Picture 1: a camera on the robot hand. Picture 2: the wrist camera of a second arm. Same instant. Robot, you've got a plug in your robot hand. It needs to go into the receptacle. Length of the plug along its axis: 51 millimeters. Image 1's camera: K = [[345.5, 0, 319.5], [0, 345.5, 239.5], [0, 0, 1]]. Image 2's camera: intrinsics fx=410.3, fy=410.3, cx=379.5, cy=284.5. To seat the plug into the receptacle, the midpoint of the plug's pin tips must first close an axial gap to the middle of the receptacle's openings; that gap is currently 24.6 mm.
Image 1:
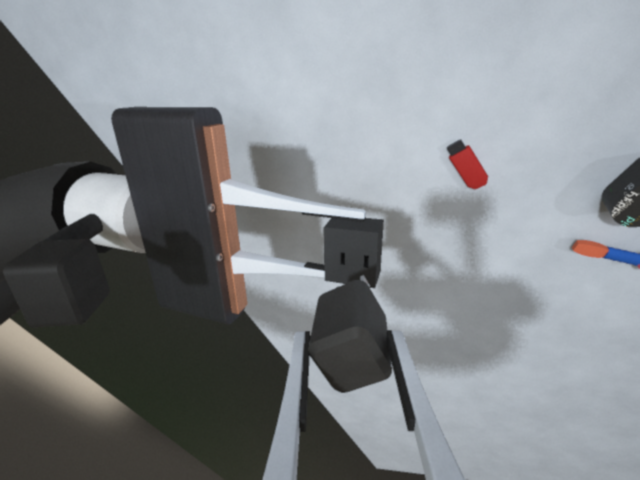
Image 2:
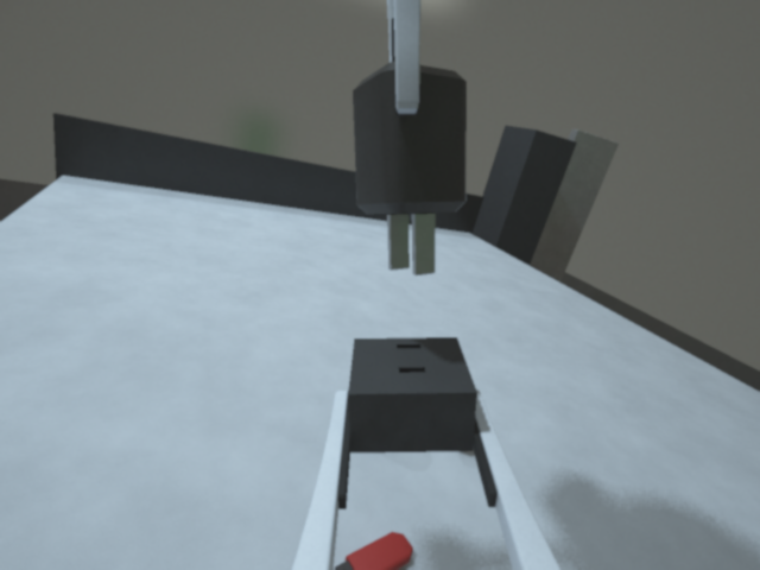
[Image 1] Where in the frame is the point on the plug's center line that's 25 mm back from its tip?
(351, 319)

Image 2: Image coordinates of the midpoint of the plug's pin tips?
(411, 271)

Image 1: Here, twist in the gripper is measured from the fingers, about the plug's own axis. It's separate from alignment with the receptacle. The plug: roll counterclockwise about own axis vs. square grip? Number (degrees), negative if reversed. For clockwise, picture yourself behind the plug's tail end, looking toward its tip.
29

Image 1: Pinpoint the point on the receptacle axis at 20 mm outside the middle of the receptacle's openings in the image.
(345, 279)

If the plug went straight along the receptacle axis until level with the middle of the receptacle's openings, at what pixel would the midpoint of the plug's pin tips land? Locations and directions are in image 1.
(363, 261)

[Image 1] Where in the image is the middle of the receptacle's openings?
(354, 260)

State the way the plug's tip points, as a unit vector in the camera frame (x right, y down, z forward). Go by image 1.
[0.11, -0.41, 0.91]

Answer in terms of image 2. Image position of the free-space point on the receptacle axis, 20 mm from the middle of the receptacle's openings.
(411, 294)

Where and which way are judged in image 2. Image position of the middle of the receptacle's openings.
(410, 357)

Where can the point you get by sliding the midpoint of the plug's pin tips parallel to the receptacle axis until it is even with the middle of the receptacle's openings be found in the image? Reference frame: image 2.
(409, 348)

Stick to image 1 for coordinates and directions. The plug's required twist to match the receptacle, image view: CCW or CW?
CW

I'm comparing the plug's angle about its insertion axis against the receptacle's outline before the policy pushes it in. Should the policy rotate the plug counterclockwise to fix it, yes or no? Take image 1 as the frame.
No.

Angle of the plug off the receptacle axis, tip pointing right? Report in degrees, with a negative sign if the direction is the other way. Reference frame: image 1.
-11

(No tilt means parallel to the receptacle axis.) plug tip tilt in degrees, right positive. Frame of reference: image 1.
-11

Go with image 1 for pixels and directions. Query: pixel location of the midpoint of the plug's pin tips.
(352, 286)

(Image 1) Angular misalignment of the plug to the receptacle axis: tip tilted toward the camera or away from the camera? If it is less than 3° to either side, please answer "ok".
away

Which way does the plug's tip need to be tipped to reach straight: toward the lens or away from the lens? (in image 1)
Toward the lens, by 5°.

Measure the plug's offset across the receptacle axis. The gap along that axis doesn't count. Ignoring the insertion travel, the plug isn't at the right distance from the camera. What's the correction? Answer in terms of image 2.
Bring it closer to the camera.
